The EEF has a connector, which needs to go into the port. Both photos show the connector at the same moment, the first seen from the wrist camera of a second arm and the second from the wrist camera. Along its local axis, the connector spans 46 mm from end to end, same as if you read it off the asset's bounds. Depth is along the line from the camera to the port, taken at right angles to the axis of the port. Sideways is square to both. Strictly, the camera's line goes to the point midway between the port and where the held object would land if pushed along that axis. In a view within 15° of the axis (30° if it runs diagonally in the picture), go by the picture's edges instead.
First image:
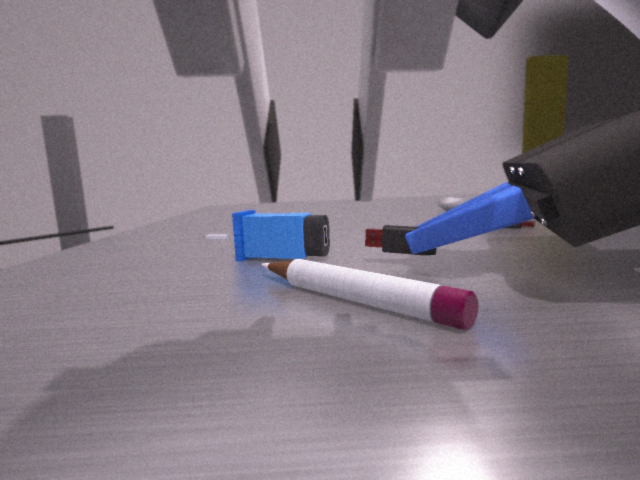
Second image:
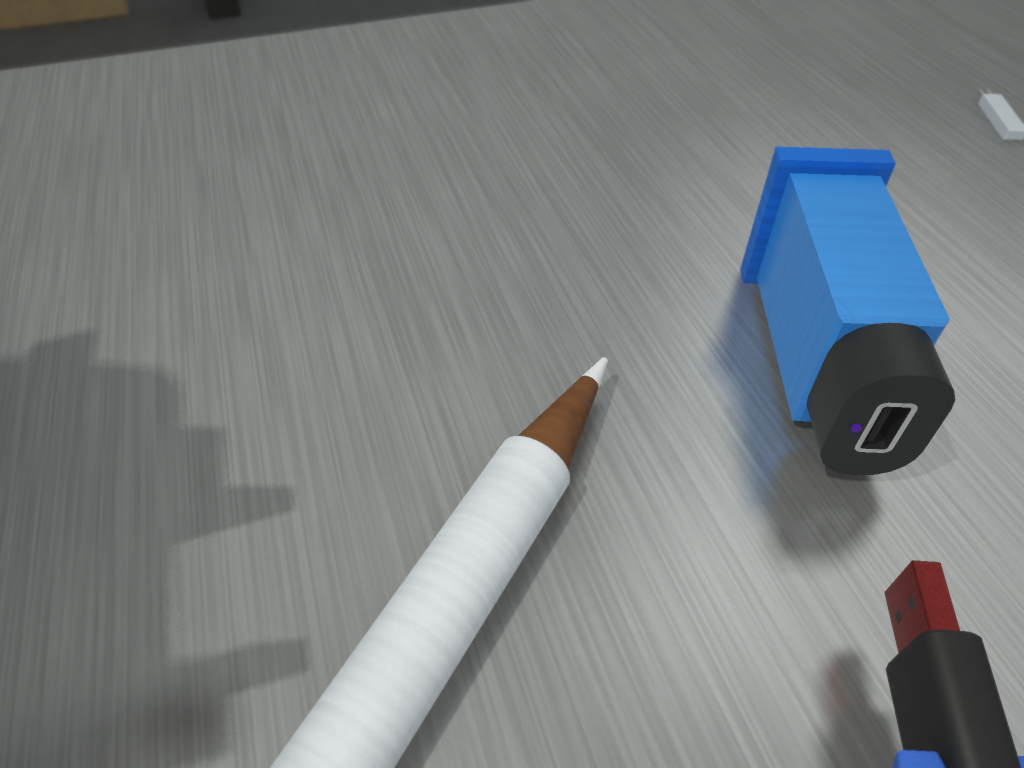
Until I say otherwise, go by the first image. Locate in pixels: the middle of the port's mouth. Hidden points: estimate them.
(325, 235)
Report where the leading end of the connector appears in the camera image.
(366, 237)
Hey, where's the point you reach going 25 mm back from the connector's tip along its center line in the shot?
(402, 239)
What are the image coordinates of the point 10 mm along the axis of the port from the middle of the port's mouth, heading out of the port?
(338, 235)
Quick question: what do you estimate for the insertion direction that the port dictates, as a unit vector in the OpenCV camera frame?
[-0.95, -0.01, 0.33]
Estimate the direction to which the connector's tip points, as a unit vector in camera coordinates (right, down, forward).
[-0.93, -0.07, 0.35]
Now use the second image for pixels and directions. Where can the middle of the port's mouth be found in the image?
(885, 428)
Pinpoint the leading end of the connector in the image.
(911, 577)
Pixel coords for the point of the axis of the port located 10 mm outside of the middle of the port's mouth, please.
(900, 472)
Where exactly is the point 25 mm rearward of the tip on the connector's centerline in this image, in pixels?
(954, 743)
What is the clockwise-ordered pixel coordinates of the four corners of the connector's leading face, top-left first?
(911, 559), (941, 561), (911, 593), (883, 591)
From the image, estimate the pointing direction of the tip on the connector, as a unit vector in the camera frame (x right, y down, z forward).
[0.09, -0.77, 0.63]
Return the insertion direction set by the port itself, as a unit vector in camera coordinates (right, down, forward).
[0.05, -0.74, 0.67]
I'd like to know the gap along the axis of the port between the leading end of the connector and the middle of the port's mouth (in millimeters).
30 mm
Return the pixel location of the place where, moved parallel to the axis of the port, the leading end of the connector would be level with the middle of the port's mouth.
(862, 428)
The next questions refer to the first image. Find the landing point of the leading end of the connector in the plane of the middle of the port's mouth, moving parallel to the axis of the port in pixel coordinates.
(323, 236)
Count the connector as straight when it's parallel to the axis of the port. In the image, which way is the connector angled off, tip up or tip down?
Tip up
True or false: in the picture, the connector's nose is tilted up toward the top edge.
True
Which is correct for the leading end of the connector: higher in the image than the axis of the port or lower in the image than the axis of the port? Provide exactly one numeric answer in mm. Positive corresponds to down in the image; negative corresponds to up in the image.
+1
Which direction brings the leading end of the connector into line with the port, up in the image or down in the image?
Up
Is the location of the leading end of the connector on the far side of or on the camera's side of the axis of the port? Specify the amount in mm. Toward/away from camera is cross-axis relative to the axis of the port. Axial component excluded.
Camera's side, 4 mm
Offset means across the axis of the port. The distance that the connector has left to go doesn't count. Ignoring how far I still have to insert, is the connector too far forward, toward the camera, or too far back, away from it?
It's too far forward.
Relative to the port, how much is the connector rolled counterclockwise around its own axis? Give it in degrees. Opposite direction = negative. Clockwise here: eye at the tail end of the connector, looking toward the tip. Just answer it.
+1
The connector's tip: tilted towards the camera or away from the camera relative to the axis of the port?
Away
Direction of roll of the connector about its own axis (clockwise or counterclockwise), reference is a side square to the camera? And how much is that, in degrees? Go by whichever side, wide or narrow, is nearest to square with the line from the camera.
Counterclockwise, 11°
